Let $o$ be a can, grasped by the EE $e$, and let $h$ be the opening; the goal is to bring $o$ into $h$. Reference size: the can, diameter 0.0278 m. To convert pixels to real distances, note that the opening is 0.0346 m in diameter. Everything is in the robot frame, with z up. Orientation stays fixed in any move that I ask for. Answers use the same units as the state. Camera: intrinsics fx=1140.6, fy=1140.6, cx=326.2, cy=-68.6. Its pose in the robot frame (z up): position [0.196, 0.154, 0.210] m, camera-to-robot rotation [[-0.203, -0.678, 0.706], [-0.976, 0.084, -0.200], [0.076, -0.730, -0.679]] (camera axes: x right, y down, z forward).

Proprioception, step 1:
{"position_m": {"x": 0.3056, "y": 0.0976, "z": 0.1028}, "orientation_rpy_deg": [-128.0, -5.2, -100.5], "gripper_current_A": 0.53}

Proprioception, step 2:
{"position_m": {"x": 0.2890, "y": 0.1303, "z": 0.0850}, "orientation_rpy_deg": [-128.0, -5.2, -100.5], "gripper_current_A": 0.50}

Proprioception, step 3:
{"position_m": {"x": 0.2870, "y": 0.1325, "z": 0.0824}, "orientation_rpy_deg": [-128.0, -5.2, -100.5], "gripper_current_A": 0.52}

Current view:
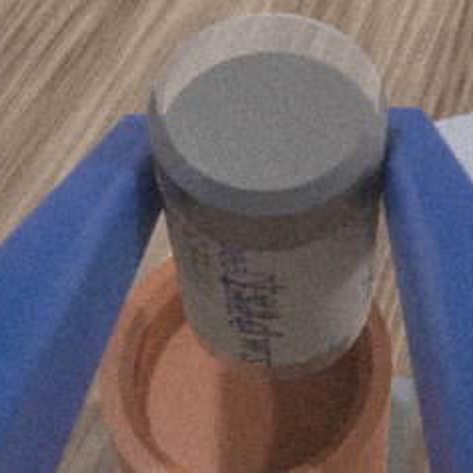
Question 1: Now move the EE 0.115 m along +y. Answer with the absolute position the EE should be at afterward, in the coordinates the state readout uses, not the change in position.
{"x": 0.2870, "y": 0.2475, "z": 0.0824}

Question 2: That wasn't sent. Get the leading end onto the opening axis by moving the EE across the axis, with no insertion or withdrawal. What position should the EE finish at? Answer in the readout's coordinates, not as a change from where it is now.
{"x": 0.2836, "y": 0.1384, "z": 0.0821}
